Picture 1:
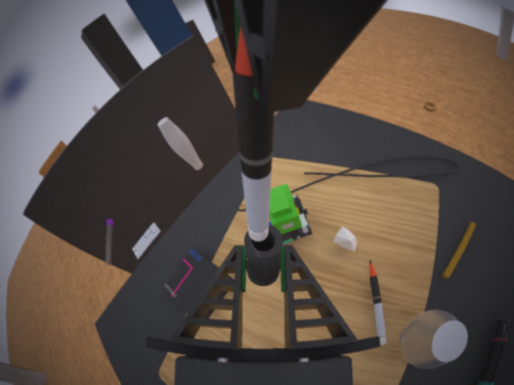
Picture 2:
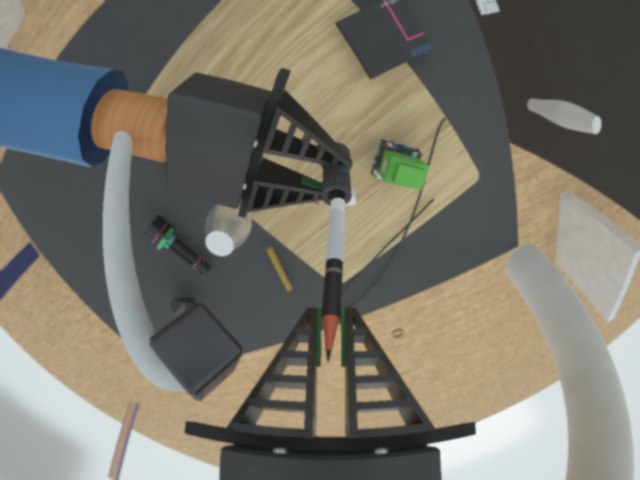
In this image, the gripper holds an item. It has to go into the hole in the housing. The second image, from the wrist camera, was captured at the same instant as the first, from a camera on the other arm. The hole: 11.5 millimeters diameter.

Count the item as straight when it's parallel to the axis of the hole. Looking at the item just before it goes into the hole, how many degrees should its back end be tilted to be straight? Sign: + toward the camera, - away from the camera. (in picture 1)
-3.5°

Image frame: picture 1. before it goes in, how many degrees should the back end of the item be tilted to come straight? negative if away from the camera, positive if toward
-3.5°

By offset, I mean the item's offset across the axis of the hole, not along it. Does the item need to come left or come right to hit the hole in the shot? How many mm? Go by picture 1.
Right, 2.3 mm
